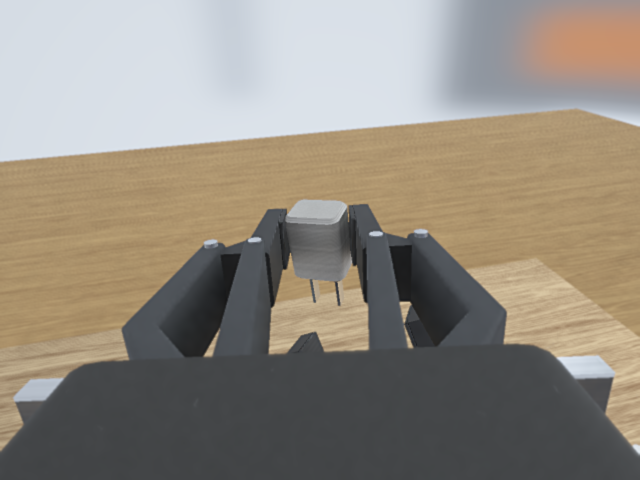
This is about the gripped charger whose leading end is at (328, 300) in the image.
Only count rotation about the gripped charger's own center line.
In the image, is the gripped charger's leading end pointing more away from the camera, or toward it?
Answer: away
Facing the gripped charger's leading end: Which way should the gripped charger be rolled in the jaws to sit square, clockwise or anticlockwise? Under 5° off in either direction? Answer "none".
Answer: clockwise
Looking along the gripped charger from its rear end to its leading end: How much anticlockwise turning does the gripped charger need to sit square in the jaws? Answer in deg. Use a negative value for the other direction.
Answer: +19
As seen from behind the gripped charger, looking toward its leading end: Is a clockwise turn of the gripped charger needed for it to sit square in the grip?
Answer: no
